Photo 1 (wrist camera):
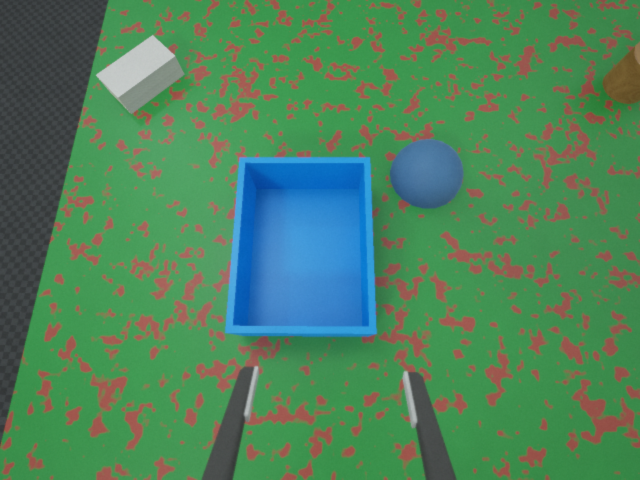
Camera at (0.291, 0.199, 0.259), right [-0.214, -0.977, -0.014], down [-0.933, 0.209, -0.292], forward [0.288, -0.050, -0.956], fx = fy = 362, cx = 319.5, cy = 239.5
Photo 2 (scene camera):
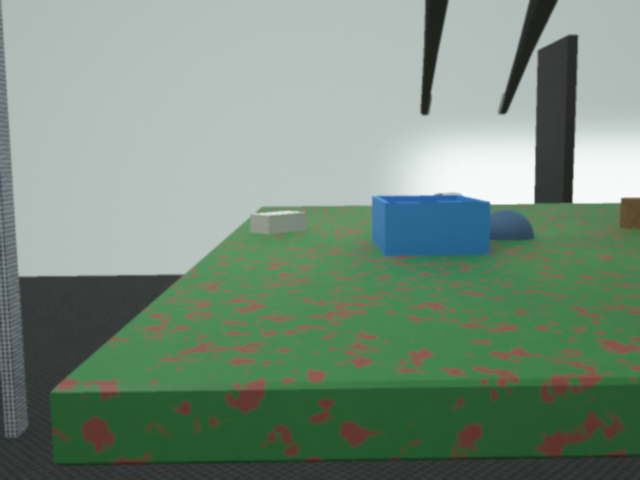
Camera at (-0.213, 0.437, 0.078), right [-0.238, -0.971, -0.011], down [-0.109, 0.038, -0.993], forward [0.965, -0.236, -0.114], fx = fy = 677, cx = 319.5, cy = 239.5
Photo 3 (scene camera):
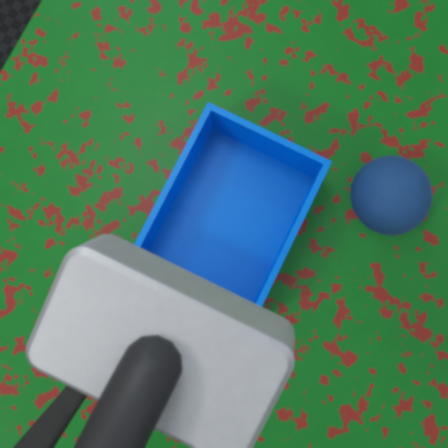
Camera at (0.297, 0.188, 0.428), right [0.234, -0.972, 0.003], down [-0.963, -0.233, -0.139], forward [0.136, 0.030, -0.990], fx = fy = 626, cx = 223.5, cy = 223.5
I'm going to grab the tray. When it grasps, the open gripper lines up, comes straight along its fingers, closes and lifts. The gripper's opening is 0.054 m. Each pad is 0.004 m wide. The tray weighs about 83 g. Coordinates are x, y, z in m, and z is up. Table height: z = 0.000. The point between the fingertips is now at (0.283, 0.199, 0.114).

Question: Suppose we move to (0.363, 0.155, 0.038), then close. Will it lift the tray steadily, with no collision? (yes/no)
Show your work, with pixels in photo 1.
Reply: Open fingertips: (325, 220) and (409, 222)
Their height above the table: 0.038 m
Way in: clear.
The fingers overlap it by 0.011 m from their tips.
Width at the pads: 0.003 m
Once gripped, the pads press on it head-on.
Weight: about 83 g
Center of mass: (305, 250)
The pads can hold that.
Answer: yes

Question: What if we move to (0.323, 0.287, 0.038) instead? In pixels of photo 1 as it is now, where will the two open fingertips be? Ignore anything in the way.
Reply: (124, 326) and (214, 329)

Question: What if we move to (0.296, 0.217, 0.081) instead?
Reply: (228, 346) and (343, 350)

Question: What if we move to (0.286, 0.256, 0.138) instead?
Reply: (61, 404) and (235, 410)

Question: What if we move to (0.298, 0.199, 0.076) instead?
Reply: (267, 333) and (378, 337)
